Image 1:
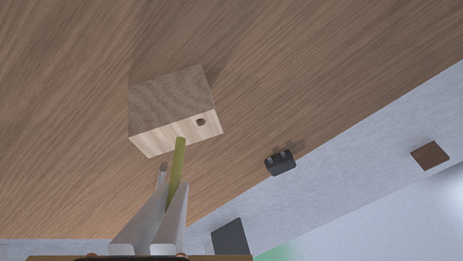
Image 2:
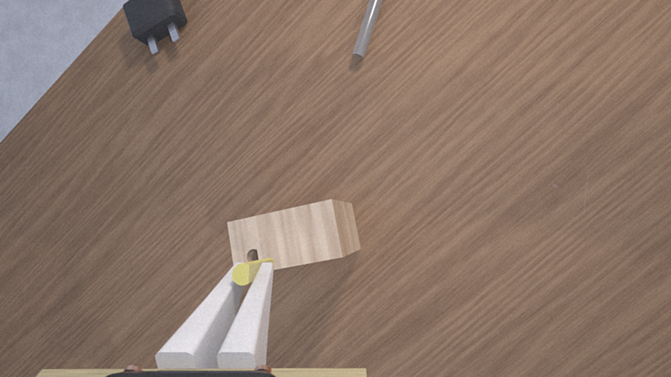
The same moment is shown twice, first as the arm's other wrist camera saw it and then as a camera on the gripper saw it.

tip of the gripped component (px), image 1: [180, 139]
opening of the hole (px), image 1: [200, 122]
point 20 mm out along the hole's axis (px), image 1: [205, 142]
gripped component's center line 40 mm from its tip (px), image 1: [172, 192]
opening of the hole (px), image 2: [253, 256]
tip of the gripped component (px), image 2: [269, 265]
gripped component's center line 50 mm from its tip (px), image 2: [248, 272]
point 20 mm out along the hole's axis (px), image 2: [236, 260]
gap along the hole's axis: 14.6 mm
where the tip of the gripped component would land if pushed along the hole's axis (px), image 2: [280, 262]
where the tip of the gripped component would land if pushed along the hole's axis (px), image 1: [177, 124]
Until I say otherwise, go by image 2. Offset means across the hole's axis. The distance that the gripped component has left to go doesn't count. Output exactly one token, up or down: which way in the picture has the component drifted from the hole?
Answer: down
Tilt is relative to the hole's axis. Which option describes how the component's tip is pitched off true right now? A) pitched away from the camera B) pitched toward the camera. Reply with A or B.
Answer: A
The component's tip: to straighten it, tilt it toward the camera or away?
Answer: Toward, by 16°.
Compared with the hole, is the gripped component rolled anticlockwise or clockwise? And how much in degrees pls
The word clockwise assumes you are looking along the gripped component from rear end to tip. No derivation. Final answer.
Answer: clockwise, 11 degrees
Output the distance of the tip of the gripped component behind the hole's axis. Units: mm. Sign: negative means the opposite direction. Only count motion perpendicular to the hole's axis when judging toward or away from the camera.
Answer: -16.0
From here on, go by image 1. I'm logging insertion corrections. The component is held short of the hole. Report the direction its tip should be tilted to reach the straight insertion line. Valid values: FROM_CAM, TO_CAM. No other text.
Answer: FROM_CAM
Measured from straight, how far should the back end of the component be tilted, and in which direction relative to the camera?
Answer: 4°, toward the camera
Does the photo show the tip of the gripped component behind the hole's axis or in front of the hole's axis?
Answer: in front
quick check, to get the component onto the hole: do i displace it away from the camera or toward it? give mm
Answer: away from the camera, 2.8 mm
